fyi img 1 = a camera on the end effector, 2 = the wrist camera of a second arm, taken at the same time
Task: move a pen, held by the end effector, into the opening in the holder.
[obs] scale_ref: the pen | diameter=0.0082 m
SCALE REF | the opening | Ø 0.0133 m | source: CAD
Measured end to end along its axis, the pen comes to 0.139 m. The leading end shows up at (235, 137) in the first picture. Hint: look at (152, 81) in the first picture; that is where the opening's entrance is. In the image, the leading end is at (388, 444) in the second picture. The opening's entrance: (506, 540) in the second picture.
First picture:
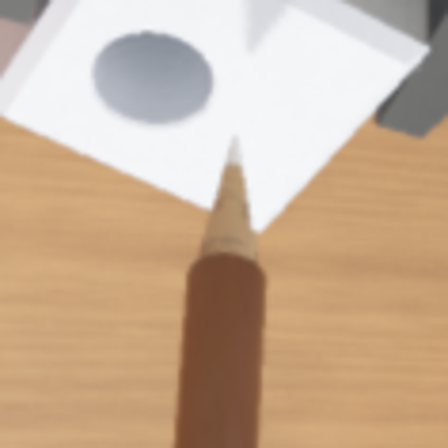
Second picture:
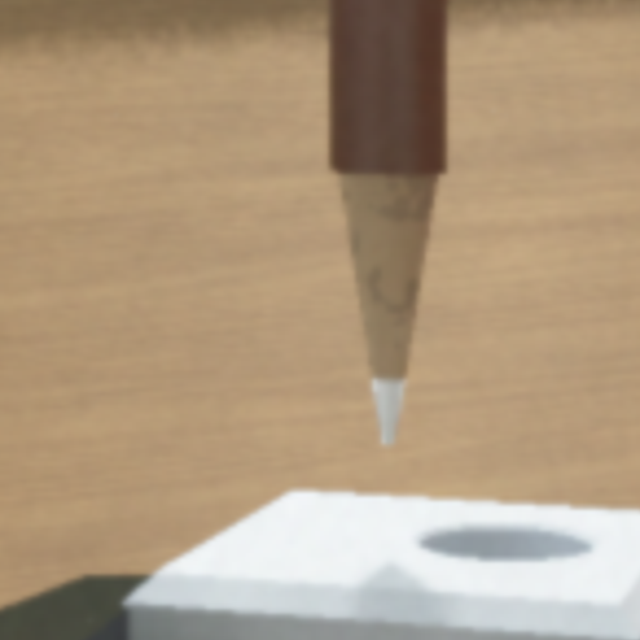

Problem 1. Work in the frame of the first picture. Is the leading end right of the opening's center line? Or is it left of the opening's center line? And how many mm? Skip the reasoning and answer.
9.3 mm right
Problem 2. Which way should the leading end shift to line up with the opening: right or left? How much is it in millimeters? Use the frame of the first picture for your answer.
9.3 mm left
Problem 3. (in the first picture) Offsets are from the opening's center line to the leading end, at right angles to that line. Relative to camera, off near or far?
Near
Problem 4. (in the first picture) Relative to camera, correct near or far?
Far
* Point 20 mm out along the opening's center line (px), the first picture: (139, 224)
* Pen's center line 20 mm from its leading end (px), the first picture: (226, 285)
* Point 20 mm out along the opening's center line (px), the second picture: (511, 273)
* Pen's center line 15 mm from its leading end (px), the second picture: (388, 235)
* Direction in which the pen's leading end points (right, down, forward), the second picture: [-0.02, 0.95, 0.30]
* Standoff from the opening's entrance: 7.8 mm
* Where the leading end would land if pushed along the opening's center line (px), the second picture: (388, 548)
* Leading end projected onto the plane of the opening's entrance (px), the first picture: (238, 82)
